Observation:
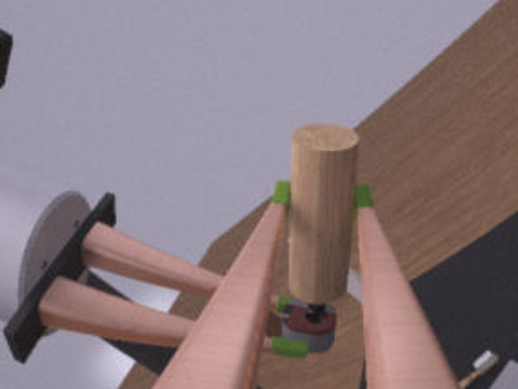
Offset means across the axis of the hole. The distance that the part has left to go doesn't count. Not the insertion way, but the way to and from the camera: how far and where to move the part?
2.6 mm closer to the camera
